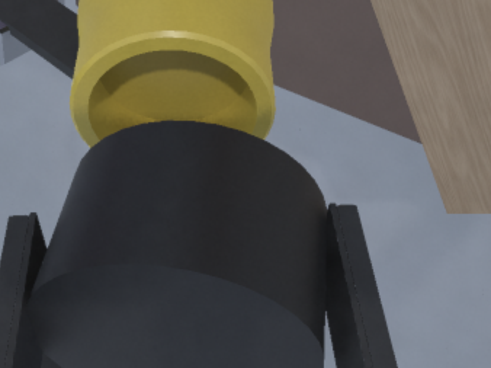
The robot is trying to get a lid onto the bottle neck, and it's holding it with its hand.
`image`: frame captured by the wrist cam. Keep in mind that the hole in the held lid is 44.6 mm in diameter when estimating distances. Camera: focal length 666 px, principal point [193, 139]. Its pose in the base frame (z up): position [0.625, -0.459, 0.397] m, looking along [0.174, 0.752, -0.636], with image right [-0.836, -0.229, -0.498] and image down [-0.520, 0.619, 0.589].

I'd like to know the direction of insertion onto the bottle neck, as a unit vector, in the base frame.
[0.50, 0.06, -0.87]
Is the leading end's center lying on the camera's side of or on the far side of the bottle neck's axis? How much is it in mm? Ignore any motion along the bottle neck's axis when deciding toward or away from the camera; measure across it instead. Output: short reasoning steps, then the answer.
Leading end at [198, 210], bottle neck at [172, 116]
Gap along the axis ≈ 22.4 mm
Pushed straight on, it lands at [198, 126]
Its miss has a component of 10.4 px away from the camera
Scale that way ≈ 3.31 px/mm
Offset = 10.4 / 3.31 = 3.1 mm
Final answer: 3.1 mm to the far side
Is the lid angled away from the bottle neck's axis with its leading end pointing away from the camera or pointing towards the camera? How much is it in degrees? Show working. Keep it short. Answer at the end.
If it were straight, the lid would be seen about 53° from end-on
It's seen about 53° from end-on
Its tail end leans 53 - 53 = 0°
Final answer: 0°
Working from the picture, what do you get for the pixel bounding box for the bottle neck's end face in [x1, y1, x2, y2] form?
[74, 37, 271, 179]
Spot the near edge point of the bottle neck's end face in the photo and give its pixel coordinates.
[172, 37]
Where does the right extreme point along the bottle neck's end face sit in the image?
[271, 117]
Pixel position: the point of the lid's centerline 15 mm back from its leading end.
[185, 277]
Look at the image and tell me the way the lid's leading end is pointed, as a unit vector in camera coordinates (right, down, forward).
[0.15, -0.71, 0.68]
